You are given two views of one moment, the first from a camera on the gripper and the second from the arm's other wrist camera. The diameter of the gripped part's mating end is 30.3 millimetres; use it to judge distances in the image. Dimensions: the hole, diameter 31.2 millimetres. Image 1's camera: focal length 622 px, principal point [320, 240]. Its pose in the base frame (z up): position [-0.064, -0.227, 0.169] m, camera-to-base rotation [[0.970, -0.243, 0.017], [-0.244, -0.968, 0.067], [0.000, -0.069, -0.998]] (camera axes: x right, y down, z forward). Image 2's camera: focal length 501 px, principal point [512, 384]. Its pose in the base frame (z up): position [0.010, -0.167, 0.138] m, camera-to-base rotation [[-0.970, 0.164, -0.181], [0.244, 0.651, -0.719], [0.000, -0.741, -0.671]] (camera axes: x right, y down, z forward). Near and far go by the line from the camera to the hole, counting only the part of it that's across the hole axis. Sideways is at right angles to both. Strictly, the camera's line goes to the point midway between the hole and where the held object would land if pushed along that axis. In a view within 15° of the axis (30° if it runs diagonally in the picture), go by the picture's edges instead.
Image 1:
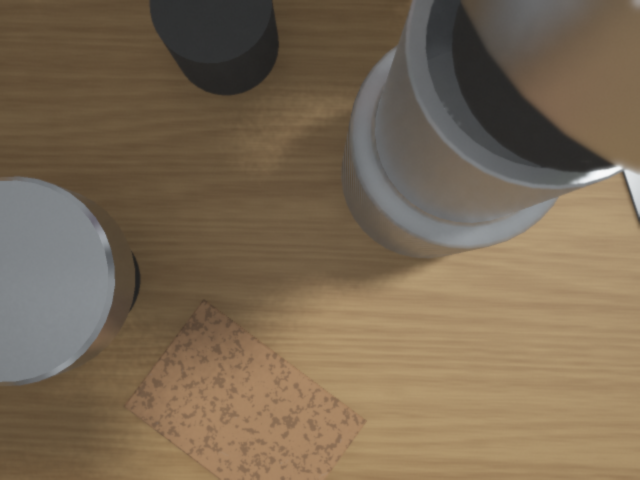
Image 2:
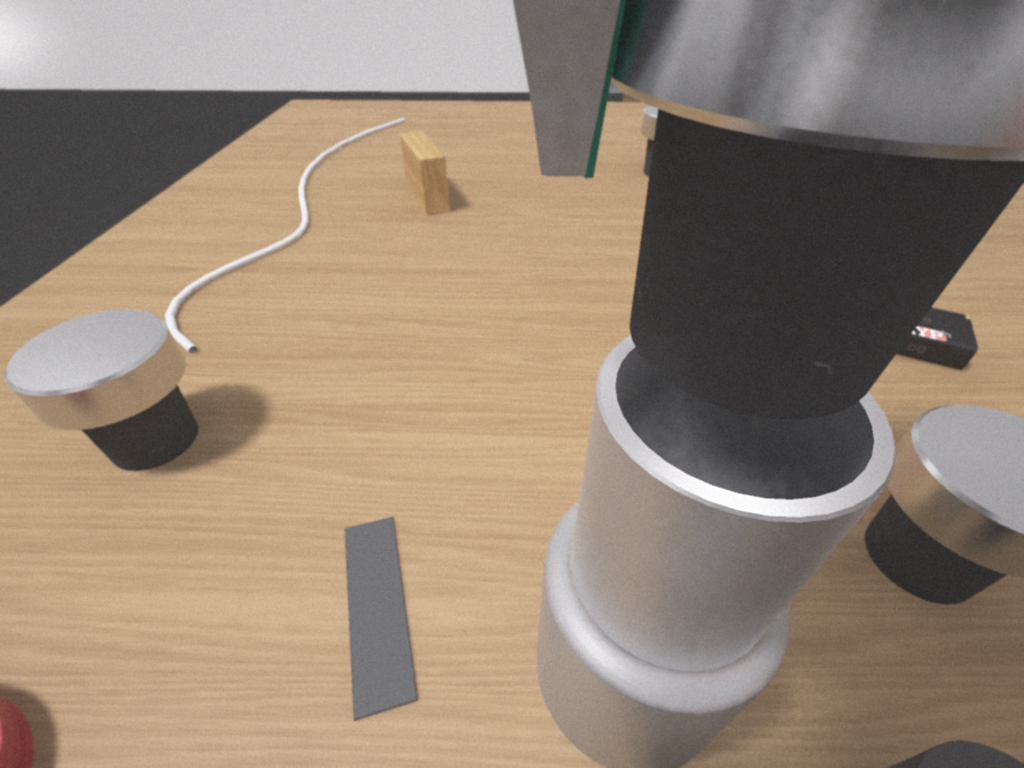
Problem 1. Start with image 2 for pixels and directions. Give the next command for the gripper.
Move the gripped part 1.8 mm right and 2.7 mm to the near side. Then slide it straight in.
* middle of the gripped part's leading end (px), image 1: [577, 47]
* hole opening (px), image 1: [550, 44]
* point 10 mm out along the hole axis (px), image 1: [584, 9]
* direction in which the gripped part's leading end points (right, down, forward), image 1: [0.00, 0.07, 1.00]
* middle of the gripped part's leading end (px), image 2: [745, 336]
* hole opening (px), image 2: [737, 398]
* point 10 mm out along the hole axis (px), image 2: [763, 335]
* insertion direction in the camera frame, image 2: [0.00, 0.74, 0.67]
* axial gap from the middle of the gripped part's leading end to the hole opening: 7.4 mm
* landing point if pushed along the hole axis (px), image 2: [727, 381]
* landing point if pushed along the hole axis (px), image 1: [553, 70]

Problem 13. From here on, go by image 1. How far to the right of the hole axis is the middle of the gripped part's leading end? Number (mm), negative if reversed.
0.2

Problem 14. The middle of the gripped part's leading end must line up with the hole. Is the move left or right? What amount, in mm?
left, 0.2 mm
